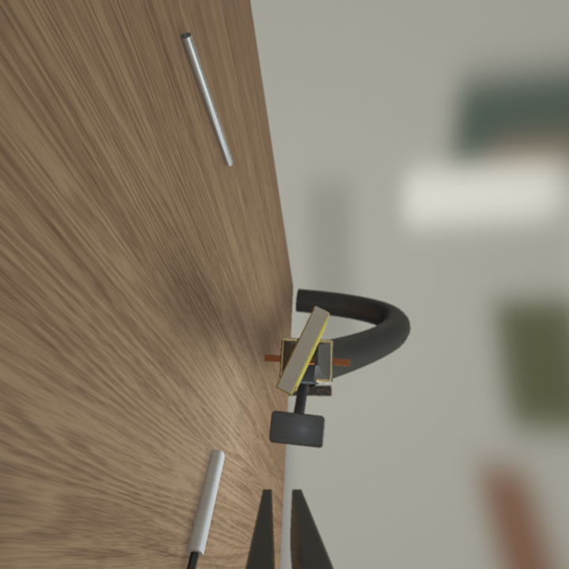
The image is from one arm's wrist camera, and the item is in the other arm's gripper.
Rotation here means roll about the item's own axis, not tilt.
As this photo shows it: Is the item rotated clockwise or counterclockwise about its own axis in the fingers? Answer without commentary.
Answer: Clockwise
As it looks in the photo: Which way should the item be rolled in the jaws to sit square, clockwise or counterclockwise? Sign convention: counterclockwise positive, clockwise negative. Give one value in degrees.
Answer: 23
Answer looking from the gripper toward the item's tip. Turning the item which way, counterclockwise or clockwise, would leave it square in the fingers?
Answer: Clockwise
